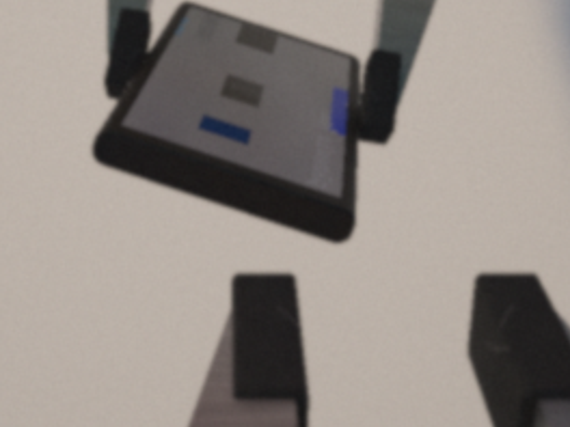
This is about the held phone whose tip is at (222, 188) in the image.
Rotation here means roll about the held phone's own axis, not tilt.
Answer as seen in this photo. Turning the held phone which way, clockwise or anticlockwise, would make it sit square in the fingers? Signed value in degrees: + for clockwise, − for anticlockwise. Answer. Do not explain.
-8
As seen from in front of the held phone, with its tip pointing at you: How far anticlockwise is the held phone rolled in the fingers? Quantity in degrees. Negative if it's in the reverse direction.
-8
